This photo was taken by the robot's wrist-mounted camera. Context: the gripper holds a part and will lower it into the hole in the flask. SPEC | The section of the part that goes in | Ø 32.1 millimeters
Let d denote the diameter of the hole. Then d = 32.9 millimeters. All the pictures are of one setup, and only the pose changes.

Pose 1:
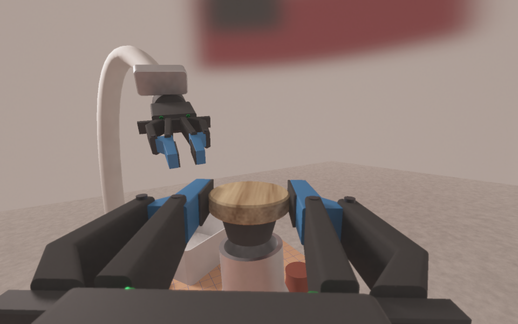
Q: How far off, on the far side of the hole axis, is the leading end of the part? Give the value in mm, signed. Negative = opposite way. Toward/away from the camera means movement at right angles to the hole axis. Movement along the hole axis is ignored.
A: -6.3
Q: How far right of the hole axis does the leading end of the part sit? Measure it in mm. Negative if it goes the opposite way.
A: -0.5
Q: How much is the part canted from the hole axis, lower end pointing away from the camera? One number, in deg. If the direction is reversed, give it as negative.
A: +2.3

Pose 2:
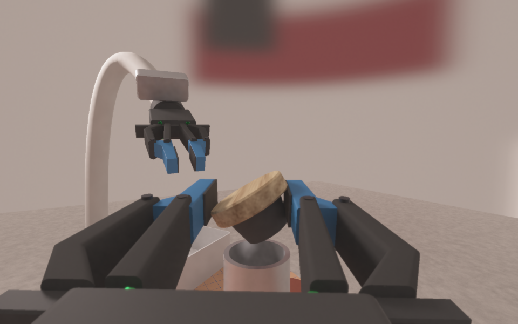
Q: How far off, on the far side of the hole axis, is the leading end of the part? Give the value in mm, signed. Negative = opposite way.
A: -3.3
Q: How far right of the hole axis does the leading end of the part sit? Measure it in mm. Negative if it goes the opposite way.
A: +6.3
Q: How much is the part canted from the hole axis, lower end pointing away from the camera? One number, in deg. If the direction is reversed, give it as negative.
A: 0.0

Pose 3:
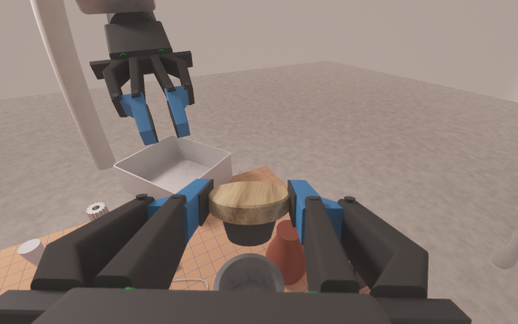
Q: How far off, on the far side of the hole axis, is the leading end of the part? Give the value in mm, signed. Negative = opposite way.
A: +19.4
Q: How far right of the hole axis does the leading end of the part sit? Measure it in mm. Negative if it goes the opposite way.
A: +1.5
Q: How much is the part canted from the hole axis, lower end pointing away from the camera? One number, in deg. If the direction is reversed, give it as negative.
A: -23.0
